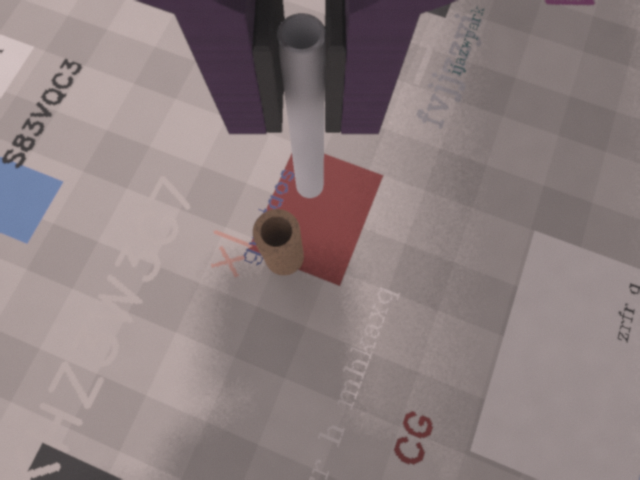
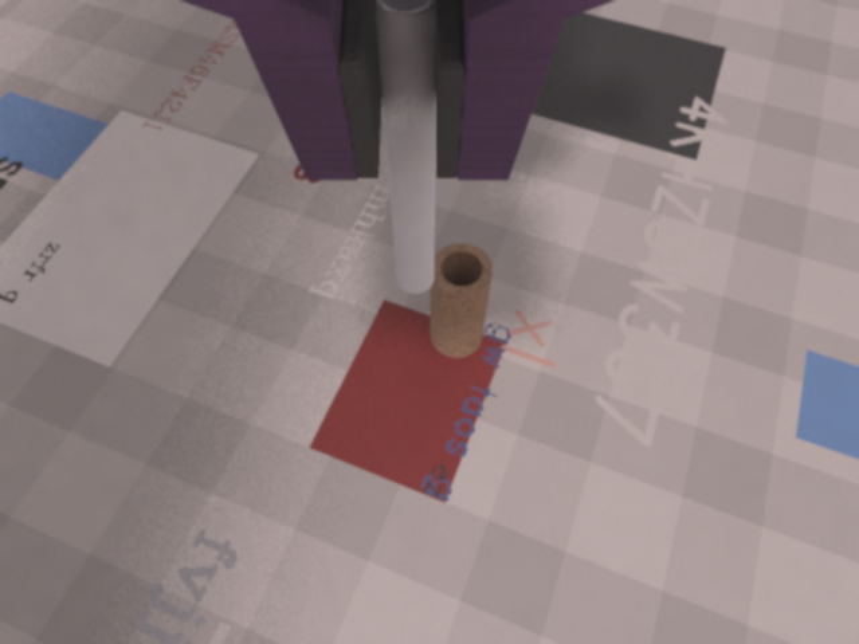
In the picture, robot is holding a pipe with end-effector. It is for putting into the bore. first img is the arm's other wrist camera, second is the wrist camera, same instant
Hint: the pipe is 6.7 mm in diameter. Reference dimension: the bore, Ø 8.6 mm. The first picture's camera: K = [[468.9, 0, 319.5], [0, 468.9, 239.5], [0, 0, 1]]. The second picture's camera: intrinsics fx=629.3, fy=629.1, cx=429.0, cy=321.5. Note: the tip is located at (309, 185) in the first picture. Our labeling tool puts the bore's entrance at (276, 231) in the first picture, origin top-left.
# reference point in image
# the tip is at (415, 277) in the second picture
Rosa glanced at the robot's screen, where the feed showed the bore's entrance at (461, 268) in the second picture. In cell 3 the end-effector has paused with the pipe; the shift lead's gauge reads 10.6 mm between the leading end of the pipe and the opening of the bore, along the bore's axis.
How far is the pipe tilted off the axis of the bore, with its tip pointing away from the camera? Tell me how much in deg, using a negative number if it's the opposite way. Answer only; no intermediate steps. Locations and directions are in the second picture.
0
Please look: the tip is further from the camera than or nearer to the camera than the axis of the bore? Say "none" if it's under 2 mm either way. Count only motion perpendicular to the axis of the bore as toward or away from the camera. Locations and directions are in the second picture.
Nearer
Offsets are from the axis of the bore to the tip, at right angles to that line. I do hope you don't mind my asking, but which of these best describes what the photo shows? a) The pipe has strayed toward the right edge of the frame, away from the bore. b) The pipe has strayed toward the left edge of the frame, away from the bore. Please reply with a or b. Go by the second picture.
b
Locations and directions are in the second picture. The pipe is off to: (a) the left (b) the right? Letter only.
a
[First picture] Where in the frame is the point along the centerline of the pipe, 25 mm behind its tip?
(307, 138)
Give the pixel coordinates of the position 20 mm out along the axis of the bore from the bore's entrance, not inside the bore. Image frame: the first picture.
(268, 206)
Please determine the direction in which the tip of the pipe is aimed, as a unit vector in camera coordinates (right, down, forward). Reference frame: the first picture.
[0.00, 0.26, 0.96]
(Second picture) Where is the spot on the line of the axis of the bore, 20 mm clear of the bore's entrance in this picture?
(466, 206)
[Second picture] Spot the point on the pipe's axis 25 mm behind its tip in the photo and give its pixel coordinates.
(412, 187)
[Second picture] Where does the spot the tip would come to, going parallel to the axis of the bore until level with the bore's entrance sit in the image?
(416, 306)
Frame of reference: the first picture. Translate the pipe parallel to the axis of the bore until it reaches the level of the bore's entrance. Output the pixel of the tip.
(310, 199)
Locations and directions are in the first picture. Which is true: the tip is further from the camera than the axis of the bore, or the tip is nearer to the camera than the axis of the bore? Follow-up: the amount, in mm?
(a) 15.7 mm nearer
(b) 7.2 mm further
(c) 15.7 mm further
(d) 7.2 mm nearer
b
